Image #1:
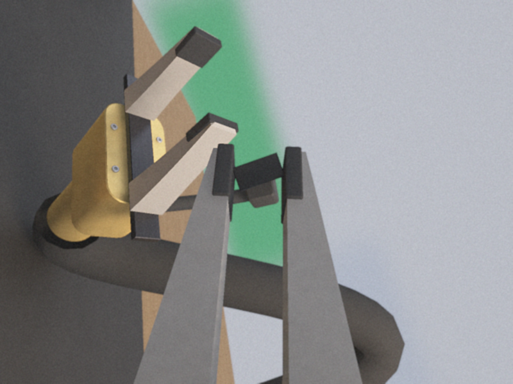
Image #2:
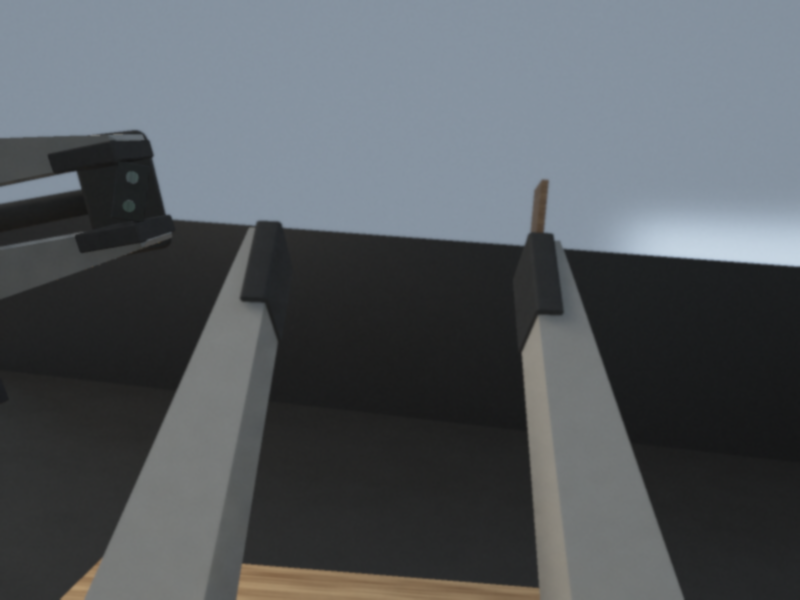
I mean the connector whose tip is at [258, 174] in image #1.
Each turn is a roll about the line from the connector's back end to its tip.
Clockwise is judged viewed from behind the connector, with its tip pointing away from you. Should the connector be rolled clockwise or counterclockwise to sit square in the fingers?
Clockwise
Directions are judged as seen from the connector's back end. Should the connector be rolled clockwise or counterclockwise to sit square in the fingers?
Clockwise
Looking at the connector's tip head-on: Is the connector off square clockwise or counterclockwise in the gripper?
Clockwise
